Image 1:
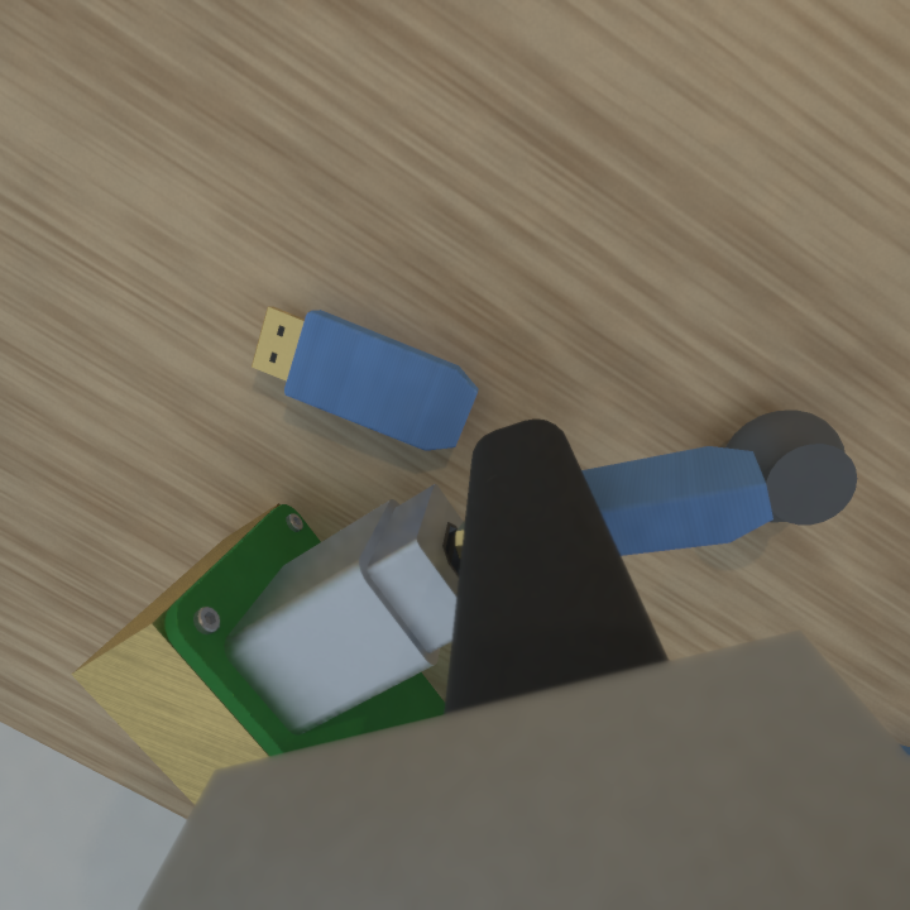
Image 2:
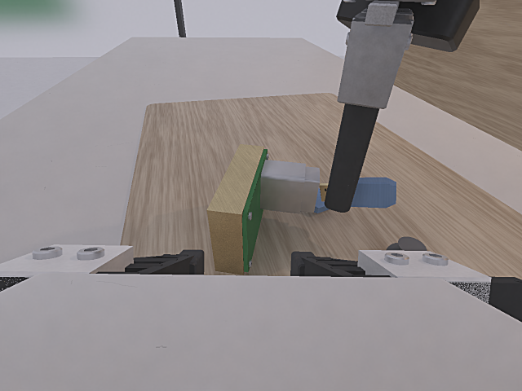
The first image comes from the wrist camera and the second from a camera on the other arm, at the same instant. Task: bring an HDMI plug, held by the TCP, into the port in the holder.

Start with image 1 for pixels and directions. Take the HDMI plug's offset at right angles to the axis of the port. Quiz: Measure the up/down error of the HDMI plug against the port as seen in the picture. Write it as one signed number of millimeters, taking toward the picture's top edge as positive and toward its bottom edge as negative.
+2 mm
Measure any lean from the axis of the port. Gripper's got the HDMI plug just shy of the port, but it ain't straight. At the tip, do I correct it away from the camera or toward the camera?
Toward
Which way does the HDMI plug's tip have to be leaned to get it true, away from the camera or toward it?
Toward
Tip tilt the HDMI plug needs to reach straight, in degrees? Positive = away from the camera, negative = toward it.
-11.5°
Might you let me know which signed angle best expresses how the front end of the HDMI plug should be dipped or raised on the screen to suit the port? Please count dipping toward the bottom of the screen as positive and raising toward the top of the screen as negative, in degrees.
+18.8°
